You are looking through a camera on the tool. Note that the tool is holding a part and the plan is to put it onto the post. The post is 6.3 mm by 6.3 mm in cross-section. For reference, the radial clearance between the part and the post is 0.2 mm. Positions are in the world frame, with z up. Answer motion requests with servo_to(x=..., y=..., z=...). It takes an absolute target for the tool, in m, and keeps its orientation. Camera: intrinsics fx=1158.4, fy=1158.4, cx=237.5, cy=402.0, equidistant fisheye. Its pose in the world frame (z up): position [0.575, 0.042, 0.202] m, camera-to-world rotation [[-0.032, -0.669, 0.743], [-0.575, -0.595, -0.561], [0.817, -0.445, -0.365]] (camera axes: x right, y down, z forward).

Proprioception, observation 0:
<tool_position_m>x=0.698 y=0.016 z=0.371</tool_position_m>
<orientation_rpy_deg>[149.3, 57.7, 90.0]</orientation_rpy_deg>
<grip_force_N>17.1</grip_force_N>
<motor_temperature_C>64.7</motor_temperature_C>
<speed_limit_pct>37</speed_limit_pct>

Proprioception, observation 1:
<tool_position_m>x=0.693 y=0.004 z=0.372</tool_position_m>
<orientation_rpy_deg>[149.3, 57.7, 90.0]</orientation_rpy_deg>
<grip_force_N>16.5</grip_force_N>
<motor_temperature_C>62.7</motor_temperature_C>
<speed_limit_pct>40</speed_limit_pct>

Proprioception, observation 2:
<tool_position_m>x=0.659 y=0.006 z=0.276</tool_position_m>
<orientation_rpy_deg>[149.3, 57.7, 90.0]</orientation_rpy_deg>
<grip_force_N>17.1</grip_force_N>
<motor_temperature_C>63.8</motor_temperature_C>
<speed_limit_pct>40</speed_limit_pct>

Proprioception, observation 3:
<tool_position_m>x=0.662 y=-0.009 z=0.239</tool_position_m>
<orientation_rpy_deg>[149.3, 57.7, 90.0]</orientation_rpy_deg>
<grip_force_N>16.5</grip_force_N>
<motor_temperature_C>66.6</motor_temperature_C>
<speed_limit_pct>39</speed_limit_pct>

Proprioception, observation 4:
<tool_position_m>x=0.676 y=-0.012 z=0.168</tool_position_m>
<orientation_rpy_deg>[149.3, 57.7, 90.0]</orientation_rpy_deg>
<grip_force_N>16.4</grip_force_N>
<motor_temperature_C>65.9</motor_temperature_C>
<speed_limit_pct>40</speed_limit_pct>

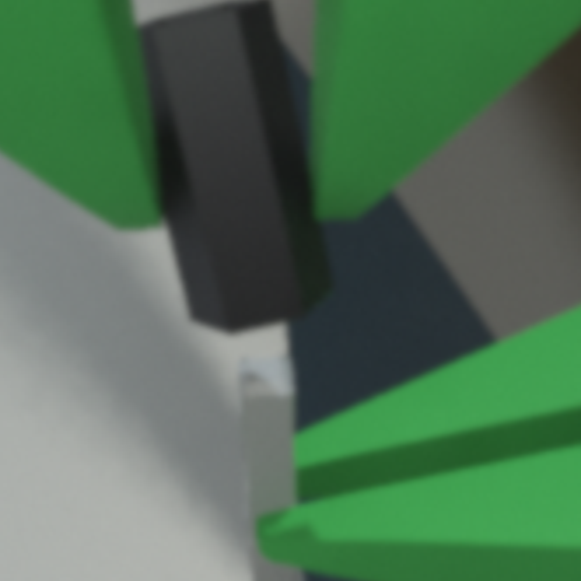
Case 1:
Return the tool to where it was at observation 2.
servo_to(x=0.659, y=0.006, z=0.276)
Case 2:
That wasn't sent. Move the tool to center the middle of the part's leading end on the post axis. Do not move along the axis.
servo_to(x=0.684, y=-0.012, z=0.168)
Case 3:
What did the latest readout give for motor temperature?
65.9 C
